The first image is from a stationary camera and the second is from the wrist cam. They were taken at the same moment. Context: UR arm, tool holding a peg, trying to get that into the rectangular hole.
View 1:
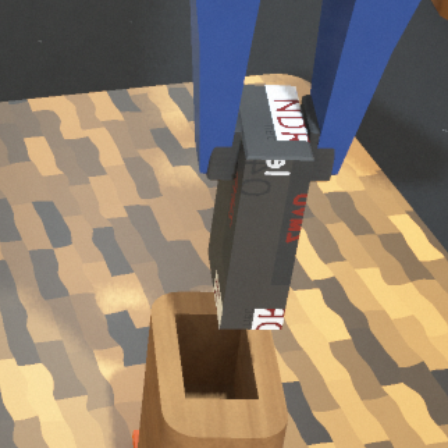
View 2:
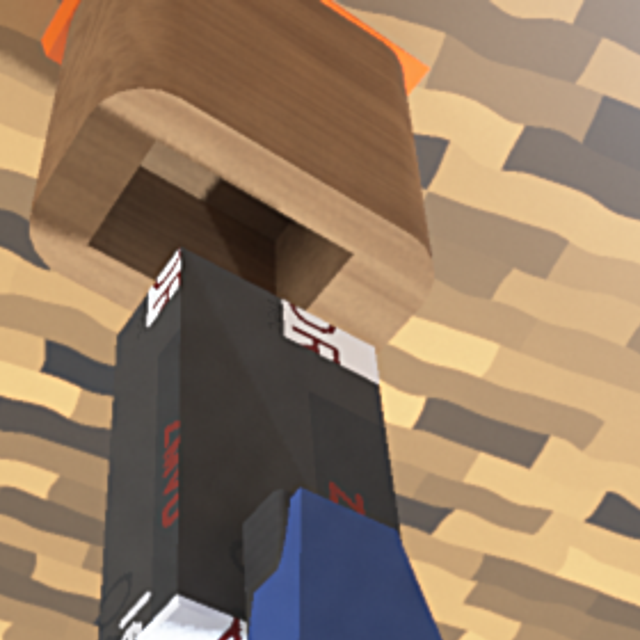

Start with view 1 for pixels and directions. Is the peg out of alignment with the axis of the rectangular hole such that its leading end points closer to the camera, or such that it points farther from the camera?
Farther
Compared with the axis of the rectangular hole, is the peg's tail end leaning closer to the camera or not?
Yes
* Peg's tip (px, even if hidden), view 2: (245, 338)
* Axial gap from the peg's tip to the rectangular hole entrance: 22.7 mm
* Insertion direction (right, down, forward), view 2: [0.03, -0.73, 0.69]
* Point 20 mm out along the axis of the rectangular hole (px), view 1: (223, 295)
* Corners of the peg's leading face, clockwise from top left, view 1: (209, 254), (264, 255), (278, 329), (221, 328)
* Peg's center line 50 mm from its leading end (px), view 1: (270, 126)
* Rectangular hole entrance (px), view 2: (220, 249)
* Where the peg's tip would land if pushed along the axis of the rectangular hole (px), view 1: (233, 359)
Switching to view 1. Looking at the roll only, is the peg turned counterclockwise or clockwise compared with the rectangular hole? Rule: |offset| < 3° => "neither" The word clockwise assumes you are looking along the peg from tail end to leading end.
neither
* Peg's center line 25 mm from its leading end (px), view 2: (252, 487)
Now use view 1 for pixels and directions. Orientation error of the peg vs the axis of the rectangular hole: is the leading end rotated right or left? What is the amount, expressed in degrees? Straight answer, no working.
Left, 0.8°
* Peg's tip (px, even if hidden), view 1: (243, 291)
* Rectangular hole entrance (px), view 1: (215, 355)
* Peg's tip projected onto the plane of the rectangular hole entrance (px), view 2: (247, 230)
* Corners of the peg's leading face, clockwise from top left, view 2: (182, 249), (367, 345), (302, 418), (122, 331)
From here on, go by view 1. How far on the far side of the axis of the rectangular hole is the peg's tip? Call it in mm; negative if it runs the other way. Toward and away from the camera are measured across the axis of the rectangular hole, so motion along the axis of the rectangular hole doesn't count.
-0.4
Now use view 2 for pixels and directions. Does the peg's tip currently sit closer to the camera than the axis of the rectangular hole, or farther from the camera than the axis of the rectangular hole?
Closer
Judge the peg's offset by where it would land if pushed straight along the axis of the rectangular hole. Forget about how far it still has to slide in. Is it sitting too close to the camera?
Yes
